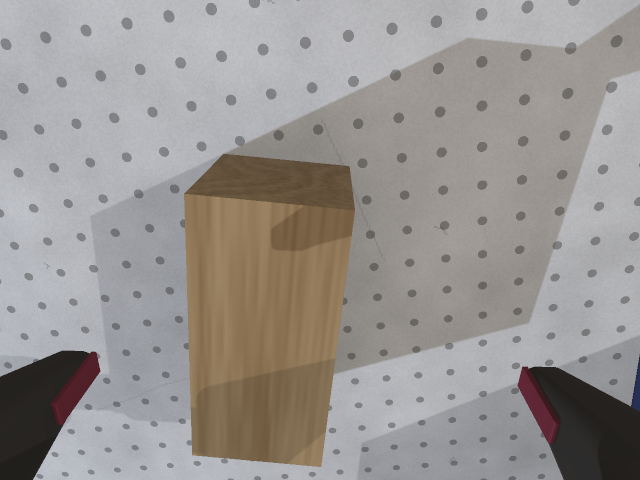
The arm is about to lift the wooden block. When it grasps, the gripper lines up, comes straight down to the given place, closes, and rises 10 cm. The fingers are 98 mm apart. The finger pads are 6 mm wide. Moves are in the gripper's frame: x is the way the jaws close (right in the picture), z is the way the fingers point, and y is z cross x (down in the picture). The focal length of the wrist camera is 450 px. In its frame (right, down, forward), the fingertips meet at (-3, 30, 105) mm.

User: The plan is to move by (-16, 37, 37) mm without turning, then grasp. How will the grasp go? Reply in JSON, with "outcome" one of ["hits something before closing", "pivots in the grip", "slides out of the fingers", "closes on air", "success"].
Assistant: {"outcome": "success"}

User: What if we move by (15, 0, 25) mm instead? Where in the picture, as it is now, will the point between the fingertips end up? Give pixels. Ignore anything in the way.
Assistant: (364, 310)

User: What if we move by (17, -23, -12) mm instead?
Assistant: (397, 314)

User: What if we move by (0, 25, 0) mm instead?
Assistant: (306, 445)

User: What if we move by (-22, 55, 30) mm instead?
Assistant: (247, 435)
